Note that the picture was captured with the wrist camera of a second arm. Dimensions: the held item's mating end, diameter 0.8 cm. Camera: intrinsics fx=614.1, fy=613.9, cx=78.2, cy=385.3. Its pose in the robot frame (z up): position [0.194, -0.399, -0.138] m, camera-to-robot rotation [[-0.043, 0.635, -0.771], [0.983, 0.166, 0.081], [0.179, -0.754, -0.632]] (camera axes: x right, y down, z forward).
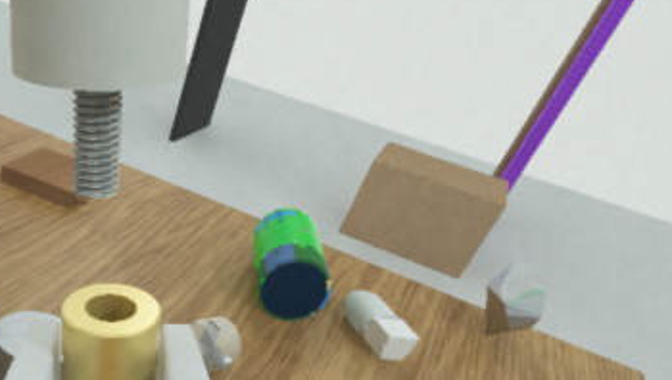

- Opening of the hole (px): (110, 307)
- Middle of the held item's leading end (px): (96, 190)
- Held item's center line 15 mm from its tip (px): (97, 97)
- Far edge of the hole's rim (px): (111, 293)
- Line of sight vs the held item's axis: 69°
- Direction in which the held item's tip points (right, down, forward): [0.00, 0.78, 0.63]
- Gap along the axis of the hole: 17.3 mm
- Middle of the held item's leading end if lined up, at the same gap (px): (114, 214)
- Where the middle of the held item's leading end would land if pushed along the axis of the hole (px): (94, 279)
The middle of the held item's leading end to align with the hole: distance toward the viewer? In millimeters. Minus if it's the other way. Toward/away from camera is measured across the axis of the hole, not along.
9.8
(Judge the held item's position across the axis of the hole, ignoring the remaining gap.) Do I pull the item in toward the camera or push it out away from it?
Pull it in toward the camera, 9.8 mm.
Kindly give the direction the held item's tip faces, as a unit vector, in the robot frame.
[0.01, 0.18, -0.98]
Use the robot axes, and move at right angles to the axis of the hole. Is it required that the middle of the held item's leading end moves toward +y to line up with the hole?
Yes
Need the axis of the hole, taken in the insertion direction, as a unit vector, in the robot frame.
[0.01, 0.18, -0.98]
